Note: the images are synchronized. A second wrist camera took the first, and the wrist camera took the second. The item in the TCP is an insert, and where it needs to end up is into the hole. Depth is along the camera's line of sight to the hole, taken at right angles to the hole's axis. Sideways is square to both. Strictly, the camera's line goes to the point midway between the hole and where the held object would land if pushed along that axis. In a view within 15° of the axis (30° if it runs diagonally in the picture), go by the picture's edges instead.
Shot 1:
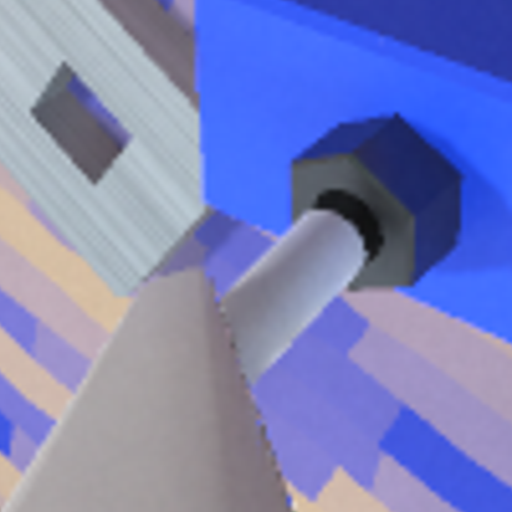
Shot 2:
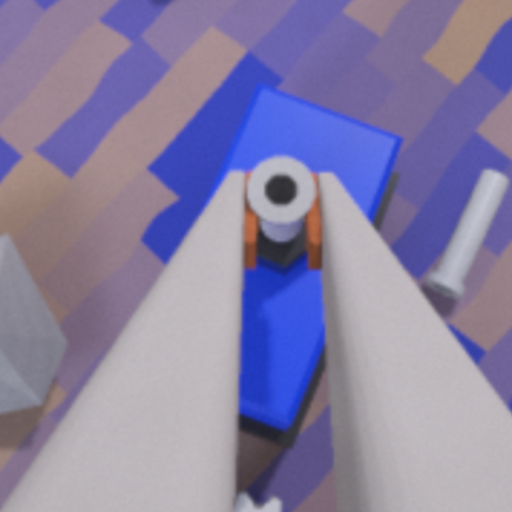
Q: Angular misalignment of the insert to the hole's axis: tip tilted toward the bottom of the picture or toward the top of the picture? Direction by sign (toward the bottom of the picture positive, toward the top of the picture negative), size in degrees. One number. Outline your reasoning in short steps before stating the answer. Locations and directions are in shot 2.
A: Tip at (281, 220)
20 mm back along its center line: (281, 199)
If it were straight, that would be at (285, 187)
The difference has a component of 12.1 px toward the bottom of the picture
At about 7.12 px/mm, that's 12.1 / 7.12 = 1.7 mm
Its tail end leans asin(1.7 / 20) = 5° that way, so its tip points toward the top of the picture
Answer: -5
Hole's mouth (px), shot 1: (347, 226)
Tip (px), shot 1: (331, 242)
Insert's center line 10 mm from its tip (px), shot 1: (267, 308)
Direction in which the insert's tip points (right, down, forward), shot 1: [0.57, -0.46, 0.68]
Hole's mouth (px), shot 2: (279, 221)
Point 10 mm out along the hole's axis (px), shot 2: (281, 206)
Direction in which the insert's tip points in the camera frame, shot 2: [0.03, 0.33, 0.94]
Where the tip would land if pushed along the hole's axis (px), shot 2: (280, 225)
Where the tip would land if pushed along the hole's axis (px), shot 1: (352, 224)
